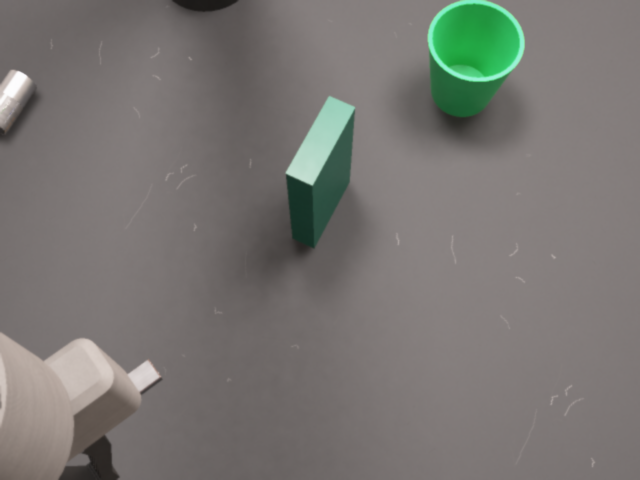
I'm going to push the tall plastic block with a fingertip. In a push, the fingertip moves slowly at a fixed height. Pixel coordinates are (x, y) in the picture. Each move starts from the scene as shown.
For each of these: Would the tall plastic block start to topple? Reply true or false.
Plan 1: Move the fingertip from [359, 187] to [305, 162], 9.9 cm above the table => true
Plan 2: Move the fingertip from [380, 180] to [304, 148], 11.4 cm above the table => true
